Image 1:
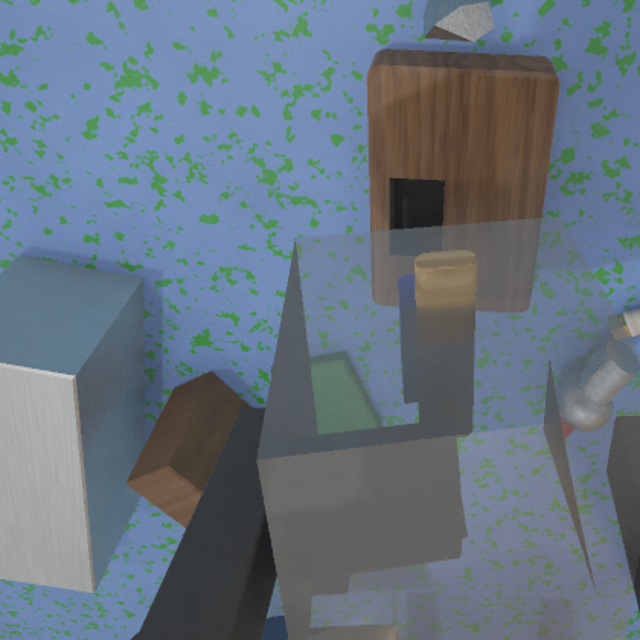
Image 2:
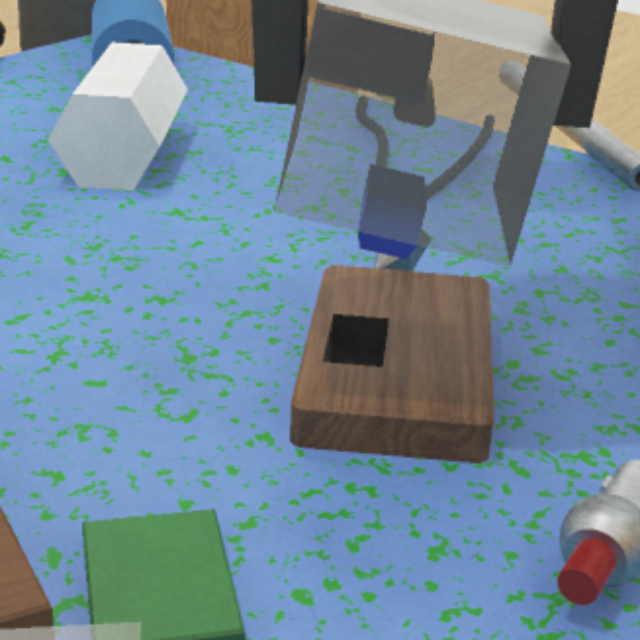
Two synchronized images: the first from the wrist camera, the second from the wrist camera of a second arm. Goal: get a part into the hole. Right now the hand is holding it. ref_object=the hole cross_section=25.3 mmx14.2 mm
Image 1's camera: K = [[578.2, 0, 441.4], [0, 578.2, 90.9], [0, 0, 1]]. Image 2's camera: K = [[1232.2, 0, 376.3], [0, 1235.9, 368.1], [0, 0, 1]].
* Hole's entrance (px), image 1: (416, 219)
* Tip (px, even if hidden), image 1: (428, 309)
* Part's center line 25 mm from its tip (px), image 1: (443, 407)
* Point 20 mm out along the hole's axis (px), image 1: (409, 273)
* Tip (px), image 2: (383, 239)
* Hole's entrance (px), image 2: (357, 339)
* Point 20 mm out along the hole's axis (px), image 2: (361, 264)
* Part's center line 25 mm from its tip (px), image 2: (410, 134)
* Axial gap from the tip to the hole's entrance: 28.0 mm
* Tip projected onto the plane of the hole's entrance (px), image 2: (376, 346)
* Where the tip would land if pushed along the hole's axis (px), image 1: (434, 227)

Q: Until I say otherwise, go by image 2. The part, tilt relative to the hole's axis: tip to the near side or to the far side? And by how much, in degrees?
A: 4.1° to the near side

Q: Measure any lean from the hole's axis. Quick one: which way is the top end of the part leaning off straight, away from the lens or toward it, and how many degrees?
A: Away from the lens, 4.1°

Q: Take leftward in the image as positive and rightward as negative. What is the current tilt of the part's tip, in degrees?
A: 9.6°

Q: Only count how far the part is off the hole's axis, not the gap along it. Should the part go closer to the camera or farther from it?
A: Farther

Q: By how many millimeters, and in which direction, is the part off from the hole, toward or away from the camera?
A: 2.8 mm toward the camera

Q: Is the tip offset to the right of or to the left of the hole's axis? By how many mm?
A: 4.8 mm right

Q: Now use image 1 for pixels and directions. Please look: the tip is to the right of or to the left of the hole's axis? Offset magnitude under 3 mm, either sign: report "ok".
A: Right

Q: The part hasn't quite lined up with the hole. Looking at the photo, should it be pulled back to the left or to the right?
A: It should be pulled back to the left.

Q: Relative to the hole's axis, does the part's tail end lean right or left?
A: Right

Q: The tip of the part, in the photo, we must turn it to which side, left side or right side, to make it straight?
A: right
